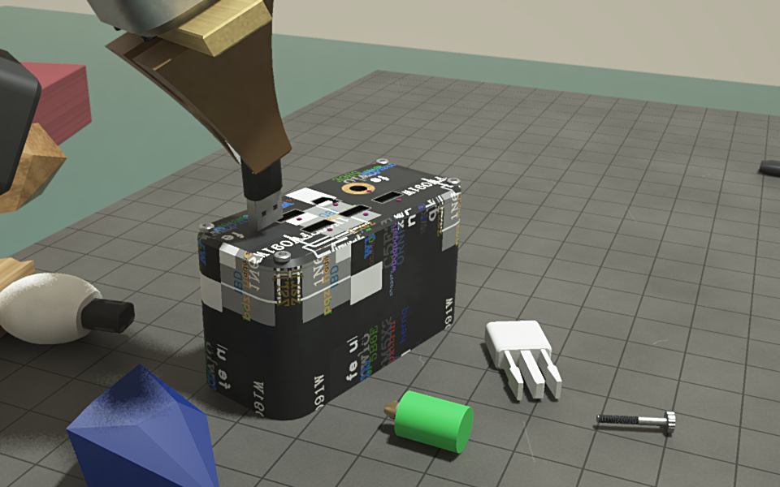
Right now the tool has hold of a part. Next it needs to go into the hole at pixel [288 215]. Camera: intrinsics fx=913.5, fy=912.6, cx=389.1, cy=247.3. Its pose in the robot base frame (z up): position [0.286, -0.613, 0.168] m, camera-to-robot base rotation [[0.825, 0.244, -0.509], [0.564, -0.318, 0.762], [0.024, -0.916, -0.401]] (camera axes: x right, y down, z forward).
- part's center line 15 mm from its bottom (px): [262, 184]
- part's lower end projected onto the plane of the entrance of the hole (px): [266, 227]
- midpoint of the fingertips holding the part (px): [265, 157]
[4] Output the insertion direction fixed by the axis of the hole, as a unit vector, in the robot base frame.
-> [0.00, 0.00, -1.00]
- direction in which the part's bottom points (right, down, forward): [0.00, 0.83, 0.56]
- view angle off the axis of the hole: 68°
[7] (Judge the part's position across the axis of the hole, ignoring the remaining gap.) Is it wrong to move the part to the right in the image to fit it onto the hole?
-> No
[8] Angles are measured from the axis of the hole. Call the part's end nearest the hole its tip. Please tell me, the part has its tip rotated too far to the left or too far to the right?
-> Too far to the right.
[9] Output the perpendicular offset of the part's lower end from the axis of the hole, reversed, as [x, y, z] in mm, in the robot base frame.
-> [-0.7, 12.3, 0.0]
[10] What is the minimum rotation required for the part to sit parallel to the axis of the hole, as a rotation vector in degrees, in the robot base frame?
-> [-9, -5, 0]
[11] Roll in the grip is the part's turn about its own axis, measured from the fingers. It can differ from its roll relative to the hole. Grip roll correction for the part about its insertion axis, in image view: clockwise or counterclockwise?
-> clockwise
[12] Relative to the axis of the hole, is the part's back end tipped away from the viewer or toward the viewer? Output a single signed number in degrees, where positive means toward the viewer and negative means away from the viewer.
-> 10
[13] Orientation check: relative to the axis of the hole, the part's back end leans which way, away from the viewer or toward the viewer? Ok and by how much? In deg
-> toward, 10°
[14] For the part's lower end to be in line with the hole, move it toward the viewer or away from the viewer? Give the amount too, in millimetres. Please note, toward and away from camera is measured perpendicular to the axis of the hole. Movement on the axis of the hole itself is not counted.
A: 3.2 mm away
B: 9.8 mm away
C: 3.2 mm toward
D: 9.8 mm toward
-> B
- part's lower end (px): [266, 222]
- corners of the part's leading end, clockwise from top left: [248, 227], [274, 213], [283, 217], [257, 232]
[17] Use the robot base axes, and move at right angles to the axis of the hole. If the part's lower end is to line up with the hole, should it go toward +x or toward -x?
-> -x
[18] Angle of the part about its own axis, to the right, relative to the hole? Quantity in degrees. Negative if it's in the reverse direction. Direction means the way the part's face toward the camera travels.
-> -1
